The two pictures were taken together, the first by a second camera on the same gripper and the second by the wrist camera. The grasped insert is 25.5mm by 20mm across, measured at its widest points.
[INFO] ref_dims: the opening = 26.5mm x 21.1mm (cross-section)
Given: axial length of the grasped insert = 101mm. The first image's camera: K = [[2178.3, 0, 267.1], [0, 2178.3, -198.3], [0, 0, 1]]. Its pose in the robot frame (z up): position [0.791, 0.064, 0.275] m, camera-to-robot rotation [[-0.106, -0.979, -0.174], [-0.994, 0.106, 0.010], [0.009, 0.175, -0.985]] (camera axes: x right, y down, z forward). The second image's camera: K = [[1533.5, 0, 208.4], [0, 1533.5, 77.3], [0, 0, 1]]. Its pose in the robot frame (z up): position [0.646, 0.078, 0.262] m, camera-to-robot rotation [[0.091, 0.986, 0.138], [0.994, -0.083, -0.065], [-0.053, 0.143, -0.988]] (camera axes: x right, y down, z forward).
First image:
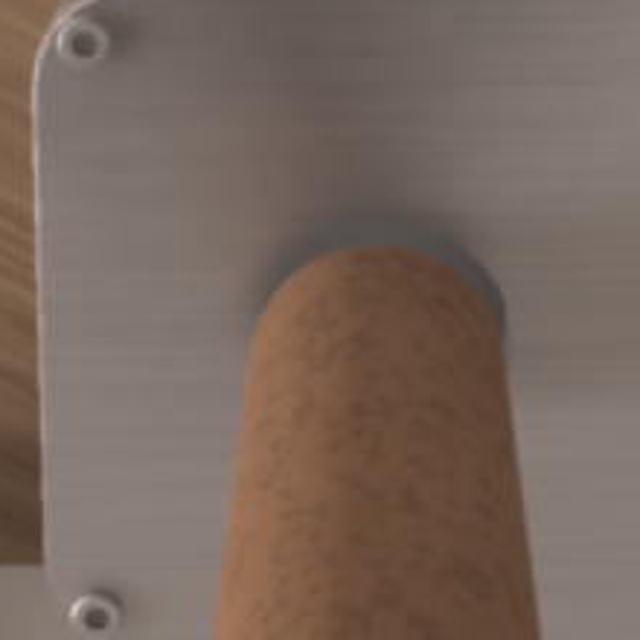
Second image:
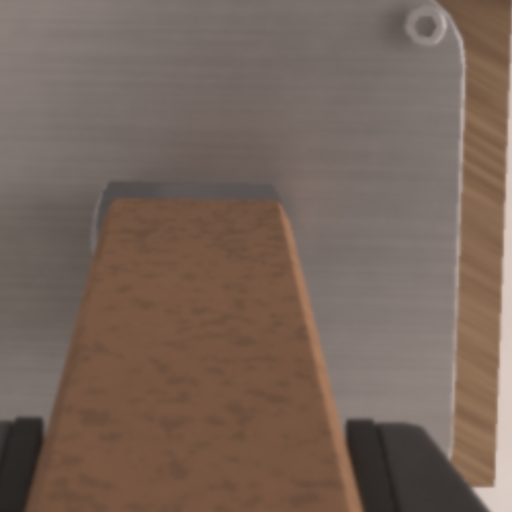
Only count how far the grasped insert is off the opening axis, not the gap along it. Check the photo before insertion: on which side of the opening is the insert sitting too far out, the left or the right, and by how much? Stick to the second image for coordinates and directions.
The right, 1 mm
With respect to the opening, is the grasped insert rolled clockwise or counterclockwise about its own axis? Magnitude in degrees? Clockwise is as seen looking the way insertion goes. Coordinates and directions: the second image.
0 deg
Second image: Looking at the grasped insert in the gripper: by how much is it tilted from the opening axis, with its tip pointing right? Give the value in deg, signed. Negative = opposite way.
-3
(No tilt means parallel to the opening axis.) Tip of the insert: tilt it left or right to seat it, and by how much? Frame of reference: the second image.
Right by 3°
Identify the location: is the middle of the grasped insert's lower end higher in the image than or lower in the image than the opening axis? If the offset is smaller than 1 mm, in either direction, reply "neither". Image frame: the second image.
neither
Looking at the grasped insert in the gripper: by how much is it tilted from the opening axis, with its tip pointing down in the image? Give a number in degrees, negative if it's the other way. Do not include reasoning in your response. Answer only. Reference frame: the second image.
0
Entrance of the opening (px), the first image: (384, 346)
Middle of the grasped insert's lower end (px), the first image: (376, 366)
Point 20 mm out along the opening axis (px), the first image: (397, 436)
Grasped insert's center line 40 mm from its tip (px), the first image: (376, 577)
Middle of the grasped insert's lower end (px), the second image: (195, 254)
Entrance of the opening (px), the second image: (190, 240)
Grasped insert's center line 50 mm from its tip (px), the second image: (194, 386)
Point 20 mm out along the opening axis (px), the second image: (179, 281)
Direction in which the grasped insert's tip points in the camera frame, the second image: [-0.01, -0.14, 0.99]
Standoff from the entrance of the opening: 6 mm
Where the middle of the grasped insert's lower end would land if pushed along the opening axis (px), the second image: (198, 243)
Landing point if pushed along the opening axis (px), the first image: (373, 342)
